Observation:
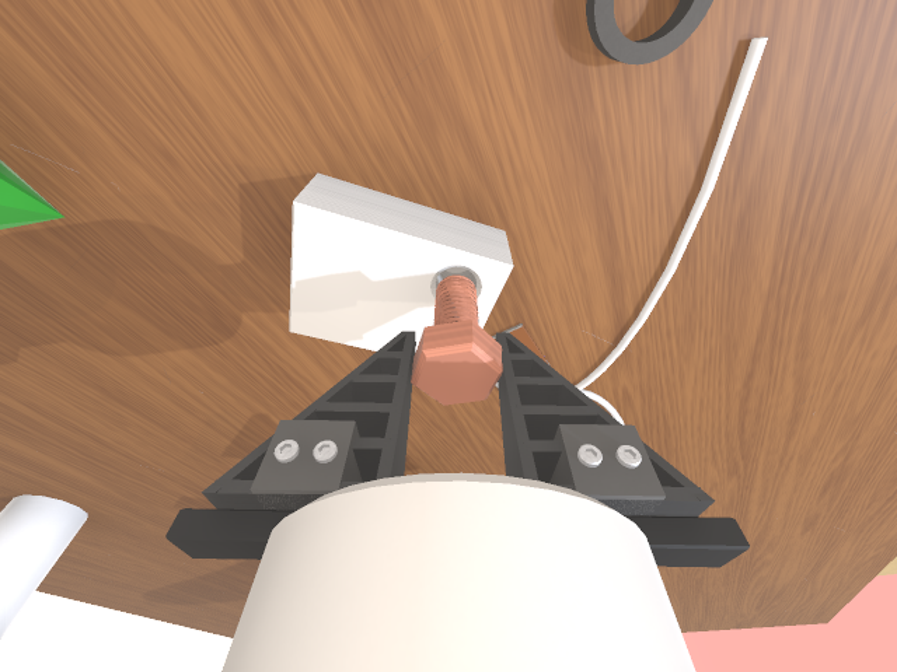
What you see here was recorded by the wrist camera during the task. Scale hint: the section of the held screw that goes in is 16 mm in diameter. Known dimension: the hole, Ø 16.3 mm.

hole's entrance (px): (456,287)
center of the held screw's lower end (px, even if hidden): (456,291)
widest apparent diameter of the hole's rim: 41 px
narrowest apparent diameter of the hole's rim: 34 px
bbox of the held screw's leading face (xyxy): [437, 275, 474, 306]
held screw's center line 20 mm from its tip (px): (456,323)
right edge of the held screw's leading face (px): (474,291)
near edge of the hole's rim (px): (456,269)
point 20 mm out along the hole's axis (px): (456,319)
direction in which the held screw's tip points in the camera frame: [0.01, -0.66, 0.75]
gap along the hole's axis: 3 mm
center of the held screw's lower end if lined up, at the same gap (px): (456,291)
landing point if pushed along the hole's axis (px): (456,287)
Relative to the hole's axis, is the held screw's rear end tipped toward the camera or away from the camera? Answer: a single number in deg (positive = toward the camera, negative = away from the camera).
0
